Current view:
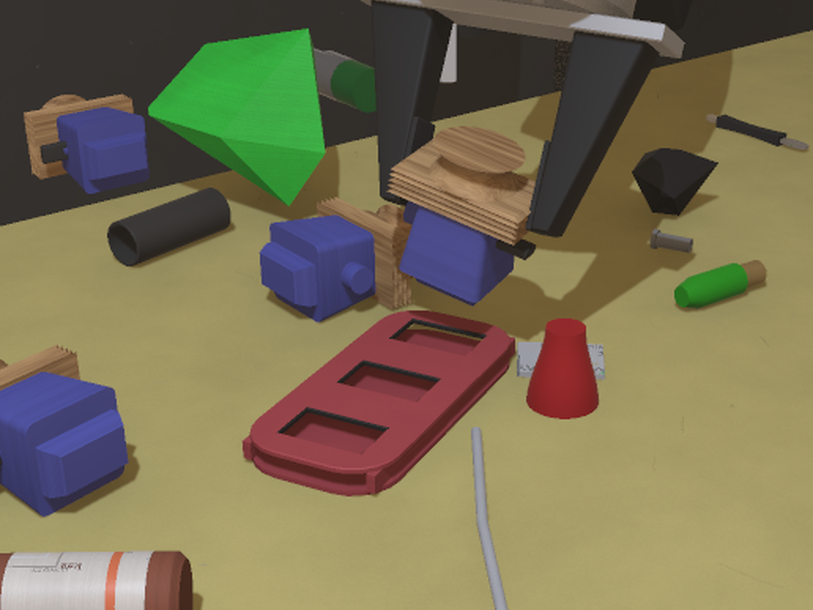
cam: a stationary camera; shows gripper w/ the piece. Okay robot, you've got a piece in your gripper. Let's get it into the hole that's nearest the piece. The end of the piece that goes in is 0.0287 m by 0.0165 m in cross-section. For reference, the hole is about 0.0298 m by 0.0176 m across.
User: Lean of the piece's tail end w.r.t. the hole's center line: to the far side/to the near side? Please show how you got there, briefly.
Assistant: If it were straight, the piece would be seen about 65° from end-on
It's seen about 57° from end-on
Its tail end leans 65 - 57 = 8° to the near side, so its lower end points to the far side
Answer: near side
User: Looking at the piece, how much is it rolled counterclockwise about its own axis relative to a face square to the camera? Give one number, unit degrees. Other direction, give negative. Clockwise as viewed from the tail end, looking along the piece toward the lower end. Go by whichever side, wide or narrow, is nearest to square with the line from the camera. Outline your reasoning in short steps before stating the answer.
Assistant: Across its lower end, its midline runs from [426, 274] to [481, 298]
Square to the camera, that would run from [422, 280] to [484, 292]
So it's rolled about 23° clockwise
Answer: -23
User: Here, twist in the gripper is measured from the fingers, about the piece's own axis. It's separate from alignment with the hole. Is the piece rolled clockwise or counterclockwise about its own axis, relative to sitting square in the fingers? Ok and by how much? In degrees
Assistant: clockwise, 1°
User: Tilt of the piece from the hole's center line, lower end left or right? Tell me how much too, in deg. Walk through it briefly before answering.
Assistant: Lower end at [453, 286]
50 mm back along its center line: [476, 167]
If it were straight, that would be at [453, 156]
The difference has a component of 22.1 px right
At about 2.88 px/mm, that's 22.1 / 2.88 = 7.7 mm
Its tail end leans asin(7.7 / 50) = 9° that way, so its lower end points left
Answer: left, 9°
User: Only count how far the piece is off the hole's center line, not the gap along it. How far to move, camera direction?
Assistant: 11.6 mm toward the camera.
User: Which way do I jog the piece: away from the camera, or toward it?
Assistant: toward
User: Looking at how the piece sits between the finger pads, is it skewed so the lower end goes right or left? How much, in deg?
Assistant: left, 12°
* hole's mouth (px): [438, 336]
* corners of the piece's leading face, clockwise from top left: [417, 281], [434, 266], [489, 291], [472, 306]
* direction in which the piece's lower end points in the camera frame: [-0.19, 0.78, 0.60]
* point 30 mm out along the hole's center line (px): [438, 260]
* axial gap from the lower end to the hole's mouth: 14.8 mm
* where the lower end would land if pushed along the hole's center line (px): [453, 322]
